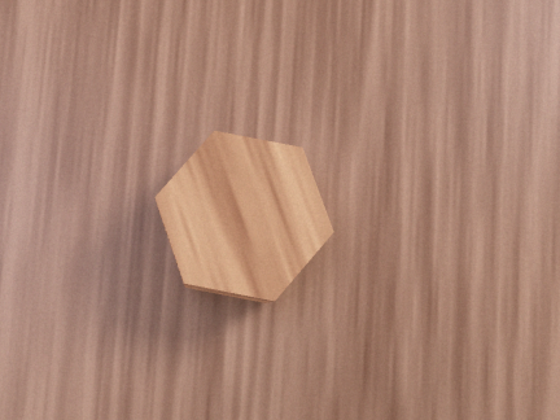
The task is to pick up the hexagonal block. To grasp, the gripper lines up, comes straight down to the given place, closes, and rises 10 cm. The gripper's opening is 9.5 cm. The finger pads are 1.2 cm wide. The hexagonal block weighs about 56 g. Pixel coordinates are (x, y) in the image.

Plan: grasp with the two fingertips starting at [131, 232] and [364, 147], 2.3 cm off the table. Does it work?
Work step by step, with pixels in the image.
Way in: clear.
The fingers overlap it by 1.0 cm from their tips.
Width at the pads: 5.7 cm
Once gripped, the pads press on it head-on.
Weight: about 56 g
Center of mass: [241, 220], 1.0 cm horizontally from the middle of where it's gripped
The pads can hold that.
Answer: Yes.
